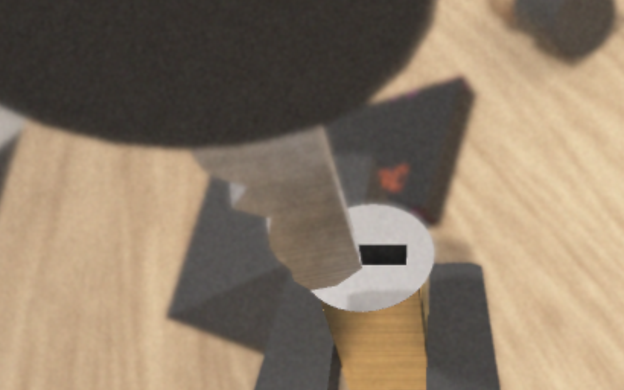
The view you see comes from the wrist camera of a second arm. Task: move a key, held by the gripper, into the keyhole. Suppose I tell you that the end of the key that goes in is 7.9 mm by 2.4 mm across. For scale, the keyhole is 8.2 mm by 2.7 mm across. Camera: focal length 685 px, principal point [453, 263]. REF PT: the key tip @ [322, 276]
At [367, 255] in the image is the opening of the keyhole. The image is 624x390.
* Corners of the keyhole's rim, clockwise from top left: [330, 245], [407, 244], [406, 265], [327, 266]
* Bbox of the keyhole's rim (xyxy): [327, 244, 407, 266]
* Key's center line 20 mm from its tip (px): [270, 165]
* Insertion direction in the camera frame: [0.02, 0.59, 0.81]
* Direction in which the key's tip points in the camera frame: [0.00, 0.39, 0.92]
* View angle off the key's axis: 24 degrees
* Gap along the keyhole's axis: 4.5 mm
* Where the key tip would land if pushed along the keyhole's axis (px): [330, 302]
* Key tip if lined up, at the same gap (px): [362, 227]
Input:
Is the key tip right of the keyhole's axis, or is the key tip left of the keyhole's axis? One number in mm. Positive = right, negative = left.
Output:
-4.8
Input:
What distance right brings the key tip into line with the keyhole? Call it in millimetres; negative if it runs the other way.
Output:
+4.8
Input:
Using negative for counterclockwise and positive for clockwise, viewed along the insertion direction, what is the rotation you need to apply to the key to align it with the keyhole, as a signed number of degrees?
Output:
+11°
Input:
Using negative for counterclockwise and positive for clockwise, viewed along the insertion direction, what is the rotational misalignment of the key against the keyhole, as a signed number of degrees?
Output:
-11°
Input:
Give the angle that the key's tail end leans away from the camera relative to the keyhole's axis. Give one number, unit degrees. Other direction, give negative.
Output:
-13
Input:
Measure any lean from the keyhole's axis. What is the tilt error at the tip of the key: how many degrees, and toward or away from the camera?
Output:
13° away from the camera
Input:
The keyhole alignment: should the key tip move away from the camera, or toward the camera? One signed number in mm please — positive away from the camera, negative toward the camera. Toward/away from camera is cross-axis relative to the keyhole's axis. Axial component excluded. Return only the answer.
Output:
+4.7
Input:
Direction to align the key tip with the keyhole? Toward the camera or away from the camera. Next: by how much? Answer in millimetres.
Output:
4.7 mm away
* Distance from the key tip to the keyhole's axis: 6.7 mm
